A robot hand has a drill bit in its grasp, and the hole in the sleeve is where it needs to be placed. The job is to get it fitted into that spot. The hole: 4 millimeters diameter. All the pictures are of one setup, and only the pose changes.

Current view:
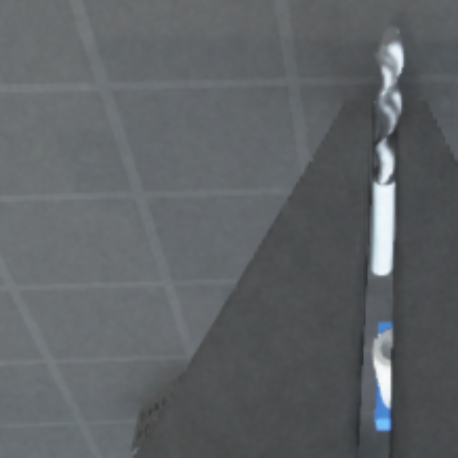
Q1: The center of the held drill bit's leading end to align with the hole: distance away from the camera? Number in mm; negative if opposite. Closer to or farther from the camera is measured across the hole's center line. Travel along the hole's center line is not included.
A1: -2.6
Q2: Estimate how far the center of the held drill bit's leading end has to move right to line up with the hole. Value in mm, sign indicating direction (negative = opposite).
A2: -0.9
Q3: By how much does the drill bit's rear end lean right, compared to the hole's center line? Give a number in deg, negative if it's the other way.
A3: 8
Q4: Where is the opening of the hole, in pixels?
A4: (392, 347)
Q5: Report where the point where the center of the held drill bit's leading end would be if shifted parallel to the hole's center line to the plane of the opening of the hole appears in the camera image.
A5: (394, 330)

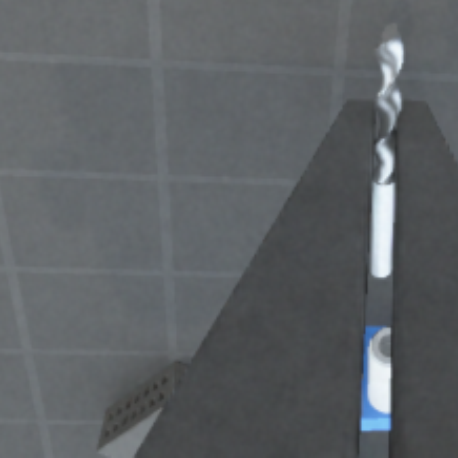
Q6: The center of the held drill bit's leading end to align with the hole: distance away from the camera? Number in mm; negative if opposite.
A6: 2.1
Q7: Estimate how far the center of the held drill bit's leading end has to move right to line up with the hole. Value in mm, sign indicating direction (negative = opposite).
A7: 2.0
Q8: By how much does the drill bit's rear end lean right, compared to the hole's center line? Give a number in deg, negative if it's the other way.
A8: 0
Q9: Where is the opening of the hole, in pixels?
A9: (389, 345)
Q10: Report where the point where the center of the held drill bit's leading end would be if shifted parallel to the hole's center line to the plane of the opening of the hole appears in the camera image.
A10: (377, 357)

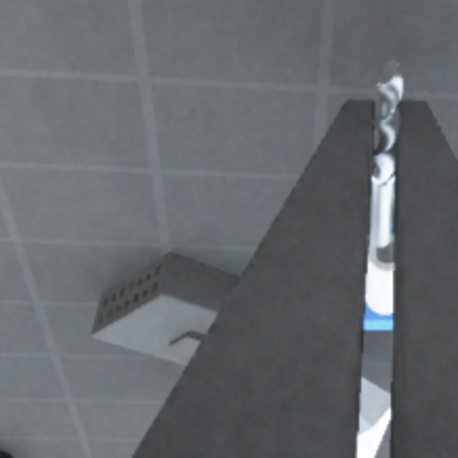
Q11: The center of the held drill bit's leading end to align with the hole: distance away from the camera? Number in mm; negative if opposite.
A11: -0.3
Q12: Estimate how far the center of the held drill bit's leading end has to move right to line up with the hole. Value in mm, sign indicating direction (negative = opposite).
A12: 1.3
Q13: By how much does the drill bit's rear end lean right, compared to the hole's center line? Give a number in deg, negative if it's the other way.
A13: 0
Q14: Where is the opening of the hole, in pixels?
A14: (387, 251)
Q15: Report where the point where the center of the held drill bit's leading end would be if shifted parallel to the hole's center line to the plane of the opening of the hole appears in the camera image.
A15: (379, 249)

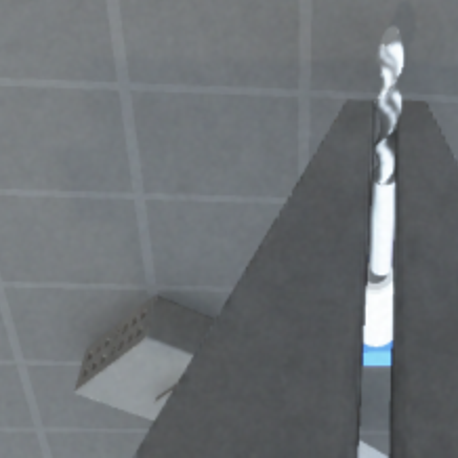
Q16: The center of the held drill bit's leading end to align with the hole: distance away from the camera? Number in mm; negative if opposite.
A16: 0.8
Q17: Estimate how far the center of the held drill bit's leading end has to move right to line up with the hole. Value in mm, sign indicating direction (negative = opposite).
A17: -0.9
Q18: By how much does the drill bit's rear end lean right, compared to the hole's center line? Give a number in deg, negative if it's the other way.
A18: 2
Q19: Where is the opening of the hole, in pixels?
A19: (375, 271)
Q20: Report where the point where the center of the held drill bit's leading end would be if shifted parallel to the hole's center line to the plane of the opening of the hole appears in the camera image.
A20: (381, 276)

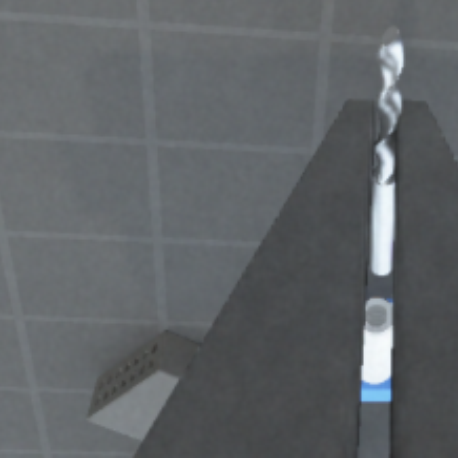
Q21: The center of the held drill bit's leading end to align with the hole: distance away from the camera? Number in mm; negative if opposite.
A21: 4.5
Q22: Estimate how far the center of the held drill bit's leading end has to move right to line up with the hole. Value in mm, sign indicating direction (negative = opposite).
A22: -0.5
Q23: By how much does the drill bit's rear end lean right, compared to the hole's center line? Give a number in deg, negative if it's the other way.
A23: 0
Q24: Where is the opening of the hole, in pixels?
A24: (376, 315)
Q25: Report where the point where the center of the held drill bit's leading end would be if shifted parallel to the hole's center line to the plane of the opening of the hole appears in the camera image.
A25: (378, 341)

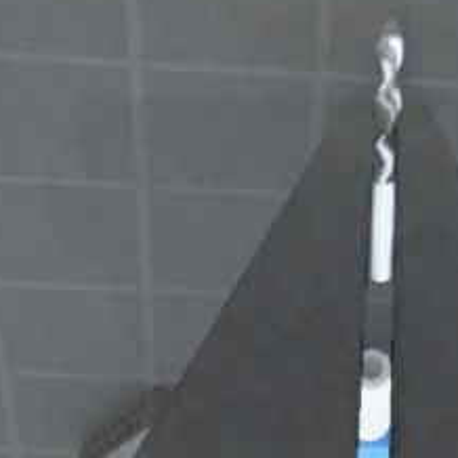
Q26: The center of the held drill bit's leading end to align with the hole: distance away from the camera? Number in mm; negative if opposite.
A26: -0.8
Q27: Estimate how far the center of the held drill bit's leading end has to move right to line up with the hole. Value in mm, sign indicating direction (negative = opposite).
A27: -0.9
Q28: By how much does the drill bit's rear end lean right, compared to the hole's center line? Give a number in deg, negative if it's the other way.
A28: 0
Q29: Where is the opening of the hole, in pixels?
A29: (371, 368)
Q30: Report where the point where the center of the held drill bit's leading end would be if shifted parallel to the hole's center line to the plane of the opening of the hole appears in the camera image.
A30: (377, 363)

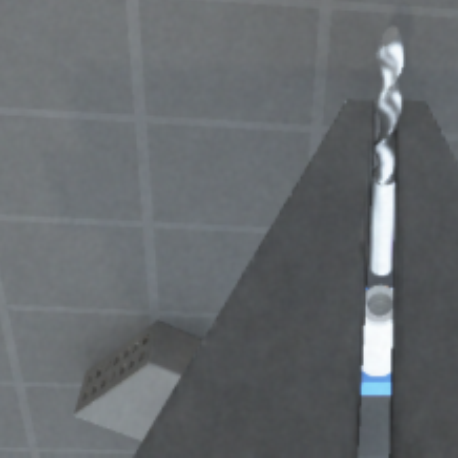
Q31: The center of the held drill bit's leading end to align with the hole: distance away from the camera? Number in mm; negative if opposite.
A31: 0.0
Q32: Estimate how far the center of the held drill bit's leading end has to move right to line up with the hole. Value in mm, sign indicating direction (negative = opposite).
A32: 0.0
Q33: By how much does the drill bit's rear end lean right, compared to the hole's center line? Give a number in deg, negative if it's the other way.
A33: 0
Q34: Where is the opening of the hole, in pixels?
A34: (379, 304)
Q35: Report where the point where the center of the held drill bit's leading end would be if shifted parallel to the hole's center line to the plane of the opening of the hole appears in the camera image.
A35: (379, 304)

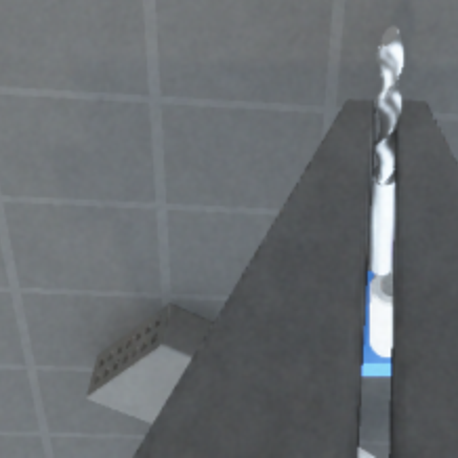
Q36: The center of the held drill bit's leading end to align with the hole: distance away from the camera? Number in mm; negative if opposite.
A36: 2.2
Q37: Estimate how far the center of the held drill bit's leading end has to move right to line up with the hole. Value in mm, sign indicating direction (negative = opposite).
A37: 1.9
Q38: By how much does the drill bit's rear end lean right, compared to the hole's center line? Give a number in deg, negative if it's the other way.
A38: 0
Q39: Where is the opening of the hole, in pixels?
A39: (392, 284)
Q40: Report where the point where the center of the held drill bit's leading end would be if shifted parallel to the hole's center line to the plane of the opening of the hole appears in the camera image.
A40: (380, 297)
